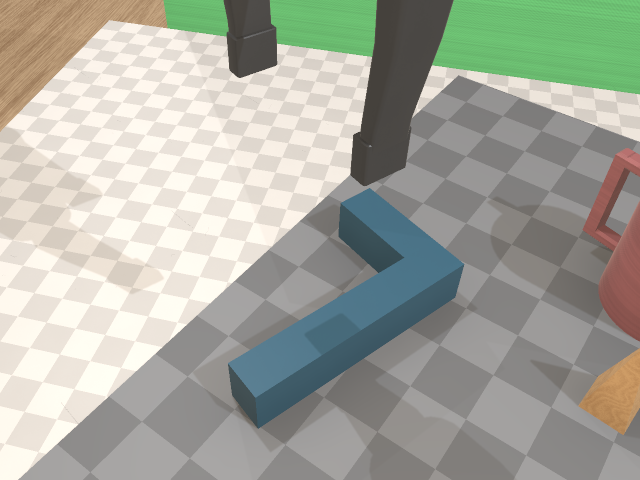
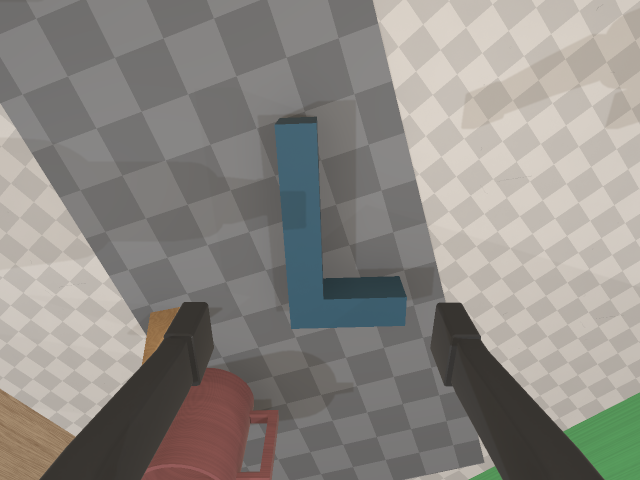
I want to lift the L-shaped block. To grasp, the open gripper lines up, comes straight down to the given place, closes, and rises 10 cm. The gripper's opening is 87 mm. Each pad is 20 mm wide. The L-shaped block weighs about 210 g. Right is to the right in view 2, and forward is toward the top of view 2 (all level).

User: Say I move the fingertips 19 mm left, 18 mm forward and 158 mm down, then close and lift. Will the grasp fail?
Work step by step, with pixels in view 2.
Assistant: Open fingertips: [237, 176] and [355, 176]
Their height above the table: 22 mm
Way in: clear.
The fingers overlap it by 13 mm from their tips.
Width at the pads: 28 mm
Once gripped, the pads press on it head-on.
Weight: about 210 g
Center of mass: [321, 251], 66 mm horizontally from the middle of where it's gripped
The pads can hold that.
Answer: No.

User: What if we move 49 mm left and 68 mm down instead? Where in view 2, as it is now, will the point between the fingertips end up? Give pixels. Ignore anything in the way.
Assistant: [232, 251]

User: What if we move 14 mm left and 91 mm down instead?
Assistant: [298, 234]
